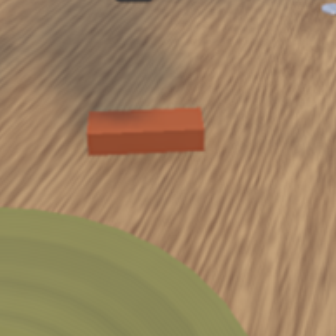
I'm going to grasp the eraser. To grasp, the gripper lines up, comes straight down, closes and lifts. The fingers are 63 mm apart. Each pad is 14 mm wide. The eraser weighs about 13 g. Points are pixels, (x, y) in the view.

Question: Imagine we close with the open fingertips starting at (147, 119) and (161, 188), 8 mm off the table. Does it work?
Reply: No.
